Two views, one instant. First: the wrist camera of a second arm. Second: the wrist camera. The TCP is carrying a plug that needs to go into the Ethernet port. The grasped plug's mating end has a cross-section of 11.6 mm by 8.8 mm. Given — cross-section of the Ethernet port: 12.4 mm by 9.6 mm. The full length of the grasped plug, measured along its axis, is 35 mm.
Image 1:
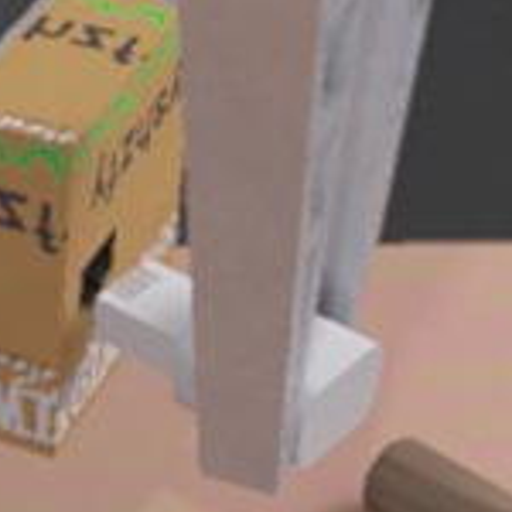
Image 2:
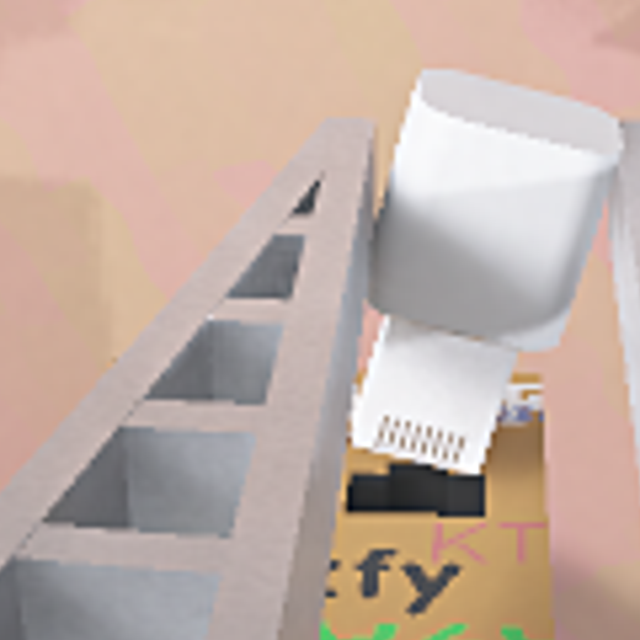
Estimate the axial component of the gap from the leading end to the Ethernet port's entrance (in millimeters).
3.5 mm
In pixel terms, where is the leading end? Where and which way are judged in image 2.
[415, 443]
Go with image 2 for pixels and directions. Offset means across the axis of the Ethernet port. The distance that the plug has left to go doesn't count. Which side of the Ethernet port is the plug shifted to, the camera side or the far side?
The far side, 3.4 mm.
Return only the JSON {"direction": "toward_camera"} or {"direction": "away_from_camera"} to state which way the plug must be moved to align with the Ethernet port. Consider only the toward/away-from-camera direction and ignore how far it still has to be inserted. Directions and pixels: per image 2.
{"direction": "toward_camera"}
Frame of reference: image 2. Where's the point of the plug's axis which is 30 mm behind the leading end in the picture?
[505, 159]
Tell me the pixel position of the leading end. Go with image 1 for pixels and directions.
[120, 297]
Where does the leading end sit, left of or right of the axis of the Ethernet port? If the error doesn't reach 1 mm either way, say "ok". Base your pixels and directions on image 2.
ok
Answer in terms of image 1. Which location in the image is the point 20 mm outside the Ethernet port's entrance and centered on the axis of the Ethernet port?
[239, 310]
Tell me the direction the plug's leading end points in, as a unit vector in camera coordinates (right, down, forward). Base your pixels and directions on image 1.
[-0.73, -0.42, 0.54]
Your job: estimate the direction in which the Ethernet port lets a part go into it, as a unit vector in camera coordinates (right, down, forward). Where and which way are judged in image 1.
[-0.89, -0.28, 0.37]
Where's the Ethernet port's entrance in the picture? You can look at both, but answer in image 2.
[415, 494]
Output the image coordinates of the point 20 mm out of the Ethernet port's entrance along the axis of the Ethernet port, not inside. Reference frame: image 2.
[413, 303]
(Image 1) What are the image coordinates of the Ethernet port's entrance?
[97, 270]
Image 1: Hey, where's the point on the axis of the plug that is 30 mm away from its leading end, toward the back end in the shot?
[308, 390]
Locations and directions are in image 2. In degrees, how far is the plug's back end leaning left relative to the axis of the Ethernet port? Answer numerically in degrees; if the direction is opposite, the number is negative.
-15
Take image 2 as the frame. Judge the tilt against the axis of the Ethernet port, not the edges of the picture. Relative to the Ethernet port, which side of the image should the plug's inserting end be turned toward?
Right
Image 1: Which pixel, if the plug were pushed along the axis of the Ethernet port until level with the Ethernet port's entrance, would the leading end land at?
[96, 290]
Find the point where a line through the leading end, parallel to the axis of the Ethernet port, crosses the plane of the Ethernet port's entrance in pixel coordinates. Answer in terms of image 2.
[415, 475]
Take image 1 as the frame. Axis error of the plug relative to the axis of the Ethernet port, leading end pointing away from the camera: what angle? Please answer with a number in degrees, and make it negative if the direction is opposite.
12
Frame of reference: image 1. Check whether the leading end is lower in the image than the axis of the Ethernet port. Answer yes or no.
Yes
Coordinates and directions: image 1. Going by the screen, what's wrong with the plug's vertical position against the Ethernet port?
It's low
